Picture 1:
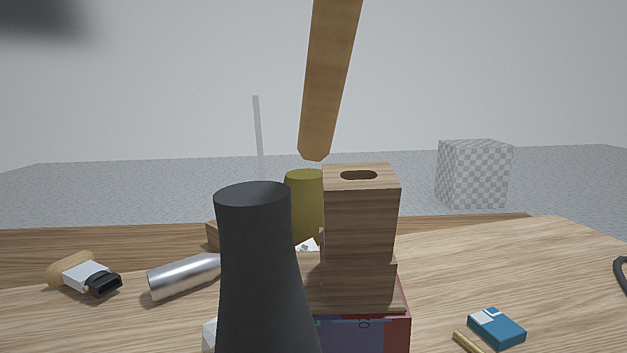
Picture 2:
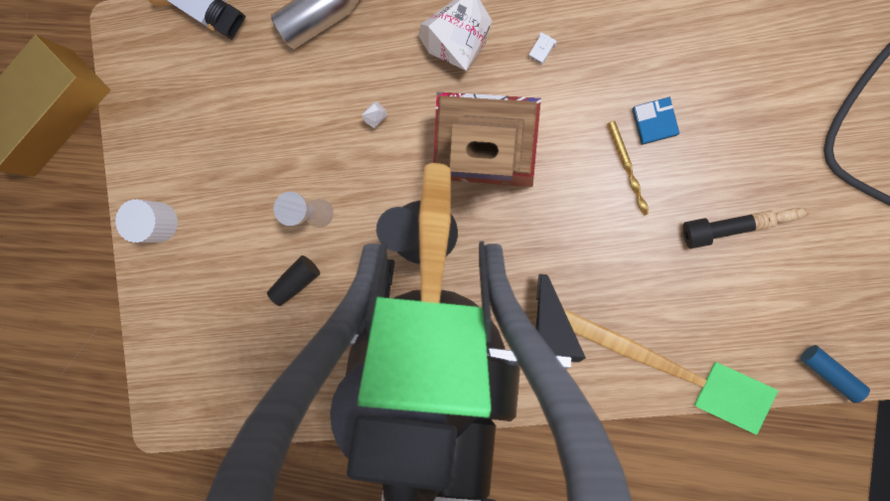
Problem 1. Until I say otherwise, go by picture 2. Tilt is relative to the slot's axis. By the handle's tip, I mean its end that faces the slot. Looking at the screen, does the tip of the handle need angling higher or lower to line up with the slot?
Lower

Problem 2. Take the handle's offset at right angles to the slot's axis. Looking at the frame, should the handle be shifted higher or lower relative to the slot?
Higher

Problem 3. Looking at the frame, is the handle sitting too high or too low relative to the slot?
Too low

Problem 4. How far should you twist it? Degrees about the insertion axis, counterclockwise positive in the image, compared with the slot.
+5

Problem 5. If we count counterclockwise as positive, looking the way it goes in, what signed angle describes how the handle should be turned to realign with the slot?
5°

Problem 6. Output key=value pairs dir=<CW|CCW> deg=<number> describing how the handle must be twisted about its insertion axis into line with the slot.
dir=CCW deg=5

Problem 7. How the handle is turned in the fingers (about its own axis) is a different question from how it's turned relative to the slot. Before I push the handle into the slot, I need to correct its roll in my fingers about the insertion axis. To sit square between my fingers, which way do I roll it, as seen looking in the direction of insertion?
Counterclockwise

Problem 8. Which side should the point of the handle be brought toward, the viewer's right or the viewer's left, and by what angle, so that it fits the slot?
The viewer's right, 8°

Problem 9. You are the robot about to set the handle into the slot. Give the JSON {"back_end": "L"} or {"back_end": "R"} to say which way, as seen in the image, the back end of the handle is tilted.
{"back_end": "R"}

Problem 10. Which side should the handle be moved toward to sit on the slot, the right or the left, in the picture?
right
